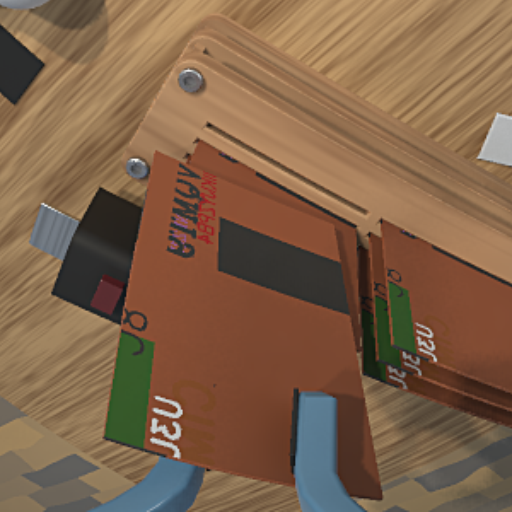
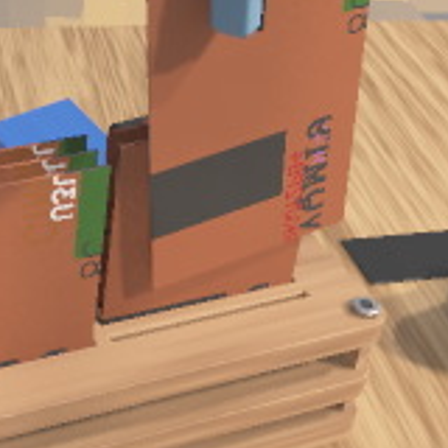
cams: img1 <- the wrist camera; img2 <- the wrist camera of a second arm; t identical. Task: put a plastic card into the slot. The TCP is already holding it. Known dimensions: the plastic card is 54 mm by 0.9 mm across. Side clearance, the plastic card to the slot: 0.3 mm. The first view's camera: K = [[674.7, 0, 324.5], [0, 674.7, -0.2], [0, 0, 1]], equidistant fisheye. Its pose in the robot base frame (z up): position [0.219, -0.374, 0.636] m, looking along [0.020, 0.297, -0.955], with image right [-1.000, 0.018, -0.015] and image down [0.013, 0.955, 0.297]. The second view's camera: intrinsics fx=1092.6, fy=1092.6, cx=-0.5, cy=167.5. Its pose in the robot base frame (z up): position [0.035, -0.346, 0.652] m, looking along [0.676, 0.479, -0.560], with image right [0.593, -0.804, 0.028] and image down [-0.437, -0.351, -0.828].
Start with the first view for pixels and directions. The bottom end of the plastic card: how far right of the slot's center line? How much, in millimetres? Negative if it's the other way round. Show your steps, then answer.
Tip at [247, 190], slot at [289, 173]
Gap along the axis ≈ 14.4 mm
Pushed straight in, it lands at [252, 163]
Its miss has a component of 37.5 px left
Scale that way ≈ 3.49 px/mm
Offset = 37.5 / 3.49 = 10.7 mm
Answer: -10.7
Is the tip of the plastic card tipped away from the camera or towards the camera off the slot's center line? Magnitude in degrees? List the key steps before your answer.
Tip at [247, 190]
50 mm back along its center line: [248, 331]
If it were straight, that would be at [220, 320]
The difference has a component of 7.8 px away from the camera
At about 3.23 px/mm, that's 7.8 / 3.23 = 2.4 mm
Its rear end leans asin(2.4 / 50) = 3° that way, so its tip points towards the camera
Answer: Towards, 3 degrees
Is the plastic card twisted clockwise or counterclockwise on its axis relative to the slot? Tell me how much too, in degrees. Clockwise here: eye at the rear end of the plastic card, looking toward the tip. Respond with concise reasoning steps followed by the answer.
Across its tip, its midline runs from [159, 153] to [328, 223]
Matched to the slot, that would run from [161, 150] to [326, 225]
So it's rolled about 2° counterclockwise
Answer: Counterclockwise, 2 degrees
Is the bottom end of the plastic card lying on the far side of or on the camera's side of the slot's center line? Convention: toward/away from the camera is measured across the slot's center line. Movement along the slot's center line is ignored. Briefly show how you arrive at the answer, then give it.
The first view: tip at [247, 190], slot at [289, 173]
The second view: tip at [249, 254], slot at [210, 315]
Let g be the gap along the axis, d the offset away from the first view's camera, and s the offset to the right in the first view
s ≈ -10.8 mm
In the first view it looks 6.2 mm out along the axis: 0.53 g + 0.85 d + 0.04 s = 6.2
In the second view it looks 16.5 mm out along the axis: 0.76 g + 0.34 d - 0.55 s = 16.5
Solving: g = 14.4 mm, d = -1.2 mm
Answer: Camera's side
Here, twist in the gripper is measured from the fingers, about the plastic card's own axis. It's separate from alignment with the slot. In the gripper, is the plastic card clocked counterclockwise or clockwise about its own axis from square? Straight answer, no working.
Clockwise
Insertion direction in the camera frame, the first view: [0.02, -0.30, 0.95]
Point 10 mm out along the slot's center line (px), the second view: [216, 284]
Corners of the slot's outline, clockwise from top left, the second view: [112, 335], [300, 291], [303, 295], [114, 339]
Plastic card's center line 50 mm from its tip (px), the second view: [258, 83]
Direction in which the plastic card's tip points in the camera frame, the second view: [0.10, 0.80, 0.60]
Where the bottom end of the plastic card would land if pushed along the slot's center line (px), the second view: [240, 298]
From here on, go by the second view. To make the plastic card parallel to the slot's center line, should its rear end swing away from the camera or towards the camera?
Away
